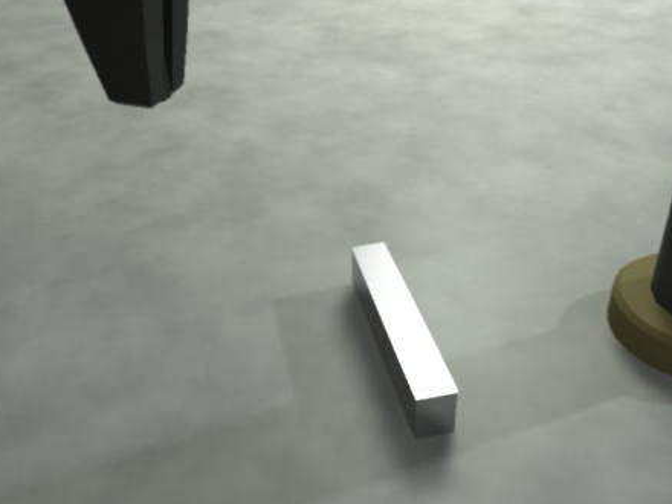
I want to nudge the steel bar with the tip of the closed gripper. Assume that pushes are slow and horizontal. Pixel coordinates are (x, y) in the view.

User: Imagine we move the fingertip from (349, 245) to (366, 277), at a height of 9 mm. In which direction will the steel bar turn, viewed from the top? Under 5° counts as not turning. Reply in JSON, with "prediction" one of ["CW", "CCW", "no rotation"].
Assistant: {"prediction": "no rotation"}
